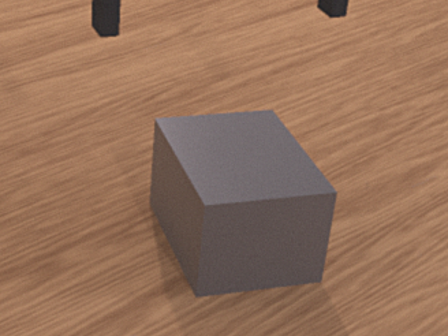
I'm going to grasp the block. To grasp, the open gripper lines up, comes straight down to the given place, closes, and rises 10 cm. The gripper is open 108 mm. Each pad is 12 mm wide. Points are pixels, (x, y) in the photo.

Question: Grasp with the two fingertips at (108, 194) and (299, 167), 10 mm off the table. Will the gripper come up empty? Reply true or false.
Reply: false
